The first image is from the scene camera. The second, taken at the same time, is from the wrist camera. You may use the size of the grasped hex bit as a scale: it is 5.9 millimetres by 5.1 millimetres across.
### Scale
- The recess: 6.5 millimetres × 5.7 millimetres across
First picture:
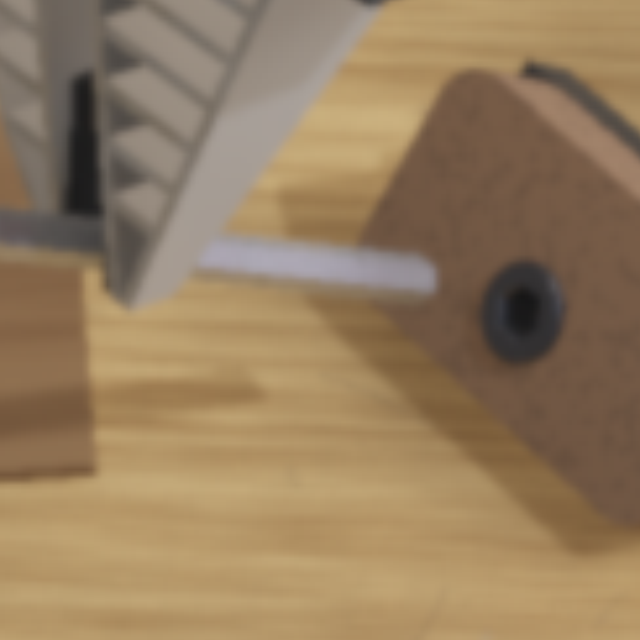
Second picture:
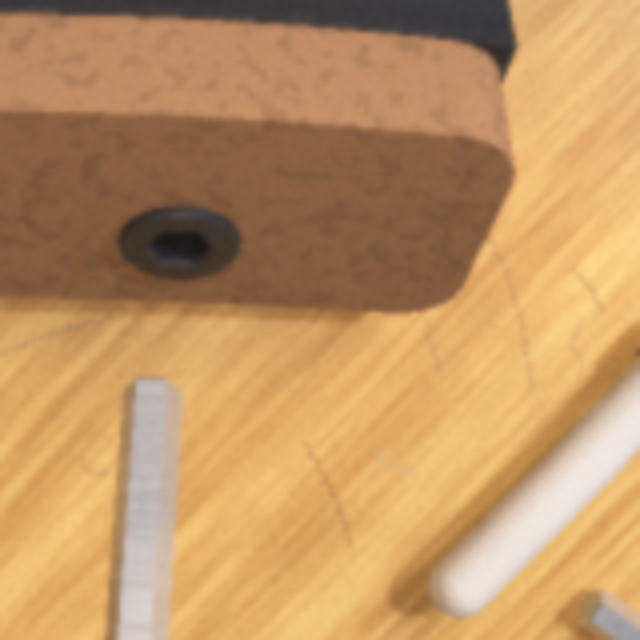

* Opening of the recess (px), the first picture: [518, 312]
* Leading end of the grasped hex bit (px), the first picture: [421, 280]
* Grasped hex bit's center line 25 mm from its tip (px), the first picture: [273, 264]
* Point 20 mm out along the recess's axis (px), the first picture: [414, 296]
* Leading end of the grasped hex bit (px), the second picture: [153, 387]
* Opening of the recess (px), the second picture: [179, 249]
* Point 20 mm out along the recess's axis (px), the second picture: [177, 418]
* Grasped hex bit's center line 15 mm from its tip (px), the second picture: [143, 531]
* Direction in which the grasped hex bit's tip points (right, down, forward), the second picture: [0.05, -0.97, 0.25]
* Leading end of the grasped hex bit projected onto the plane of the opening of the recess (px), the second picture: [156, 243]
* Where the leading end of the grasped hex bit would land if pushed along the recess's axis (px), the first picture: [510, 294]

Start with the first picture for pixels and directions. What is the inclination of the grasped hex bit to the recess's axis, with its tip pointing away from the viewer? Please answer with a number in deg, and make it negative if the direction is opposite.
-4

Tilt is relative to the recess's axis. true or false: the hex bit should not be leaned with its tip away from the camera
false

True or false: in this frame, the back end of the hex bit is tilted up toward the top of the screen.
False

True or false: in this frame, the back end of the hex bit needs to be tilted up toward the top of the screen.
True

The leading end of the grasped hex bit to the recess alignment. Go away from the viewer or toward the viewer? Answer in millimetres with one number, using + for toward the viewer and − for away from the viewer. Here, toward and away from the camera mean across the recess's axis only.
1.7

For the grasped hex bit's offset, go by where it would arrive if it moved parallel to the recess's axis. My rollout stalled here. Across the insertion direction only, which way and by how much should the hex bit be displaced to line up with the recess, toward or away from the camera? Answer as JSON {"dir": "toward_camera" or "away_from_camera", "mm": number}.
{"dir": "toward_camera", "mm": 1.7}

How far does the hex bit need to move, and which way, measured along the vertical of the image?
2.0 mm toward the bottom
